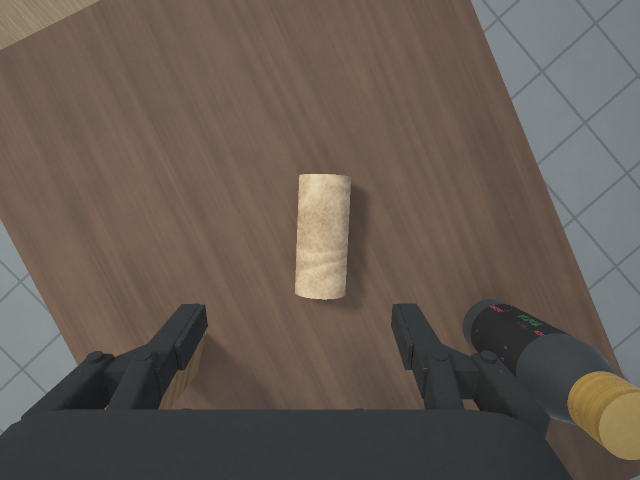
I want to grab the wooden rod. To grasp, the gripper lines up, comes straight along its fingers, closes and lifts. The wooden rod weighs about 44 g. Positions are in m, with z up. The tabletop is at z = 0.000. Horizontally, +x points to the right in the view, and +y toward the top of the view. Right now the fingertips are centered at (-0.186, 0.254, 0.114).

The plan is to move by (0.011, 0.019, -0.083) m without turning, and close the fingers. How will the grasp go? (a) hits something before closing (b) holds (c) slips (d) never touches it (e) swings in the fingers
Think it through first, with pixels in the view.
Open fingertips: (264, 247) and (384, 247)
Their height above the table: 0.032 m
Way in: clear.
The fingers overlap it by 0.004 m from their tips.
They meet a corner or a slope.
That's too steep for friction to hold.
Answer: c

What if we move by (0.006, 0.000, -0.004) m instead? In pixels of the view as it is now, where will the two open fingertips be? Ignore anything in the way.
(223, 312) and (403, 312)

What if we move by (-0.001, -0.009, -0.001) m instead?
(205, 334) and (387, 334)
